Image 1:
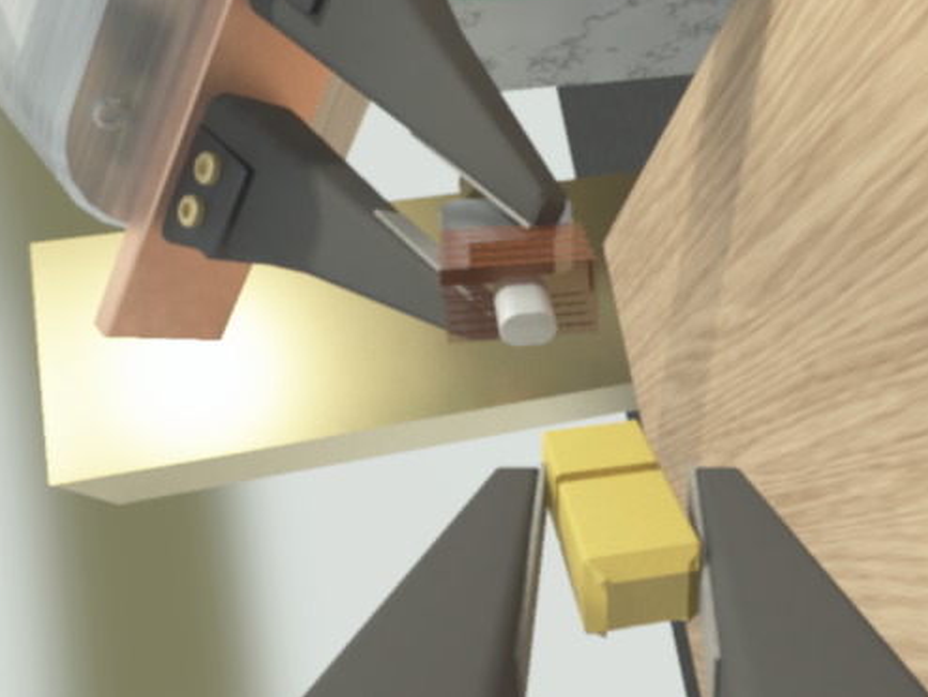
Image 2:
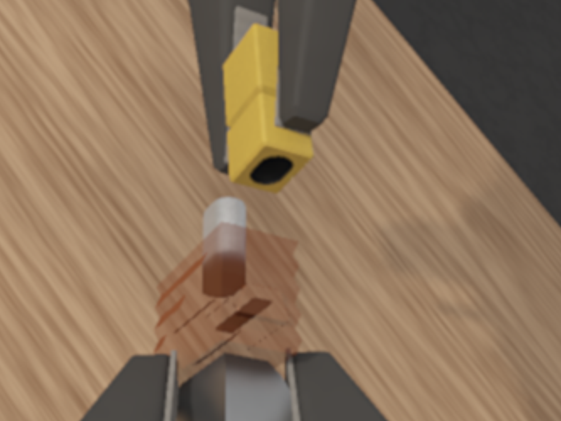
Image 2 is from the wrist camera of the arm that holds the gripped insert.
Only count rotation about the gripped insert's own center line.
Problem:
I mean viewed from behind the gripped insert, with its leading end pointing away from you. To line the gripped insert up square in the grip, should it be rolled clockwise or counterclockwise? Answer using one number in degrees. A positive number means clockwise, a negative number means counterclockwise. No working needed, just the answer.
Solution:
-27.8

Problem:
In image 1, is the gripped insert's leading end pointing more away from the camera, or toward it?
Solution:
Toward

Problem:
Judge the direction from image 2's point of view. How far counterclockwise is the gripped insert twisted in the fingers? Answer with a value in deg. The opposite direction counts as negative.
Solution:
-27.8

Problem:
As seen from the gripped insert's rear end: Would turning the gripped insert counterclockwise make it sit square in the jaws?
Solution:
Yes
